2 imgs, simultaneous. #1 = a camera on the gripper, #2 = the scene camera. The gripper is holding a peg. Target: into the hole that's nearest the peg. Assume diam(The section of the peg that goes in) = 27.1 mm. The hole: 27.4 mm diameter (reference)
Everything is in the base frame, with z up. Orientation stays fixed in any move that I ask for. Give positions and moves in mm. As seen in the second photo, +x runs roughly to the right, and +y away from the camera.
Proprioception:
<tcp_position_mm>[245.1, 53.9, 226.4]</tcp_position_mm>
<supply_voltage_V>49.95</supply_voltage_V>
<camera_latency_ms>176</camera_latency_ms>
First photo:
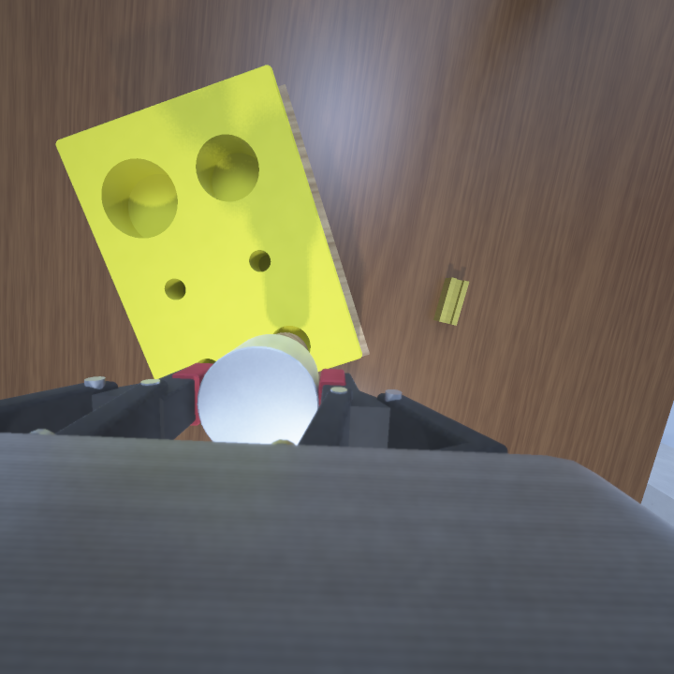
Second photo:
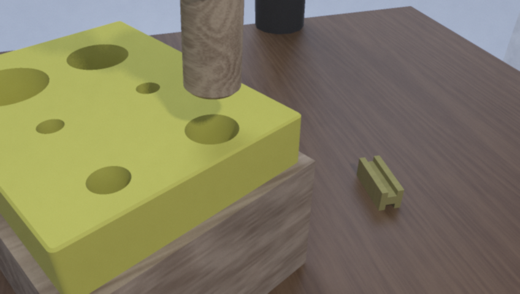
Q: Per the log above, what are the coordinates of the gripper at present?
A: [245.1, 53.9, 226.4]
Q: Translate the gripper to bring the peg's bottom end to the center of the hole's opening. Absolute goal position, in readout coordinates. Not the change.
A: [243.8, 54.5, 202.8]
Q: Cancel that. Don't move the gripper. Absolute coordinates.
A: [245.1, 53.9, 226.4]
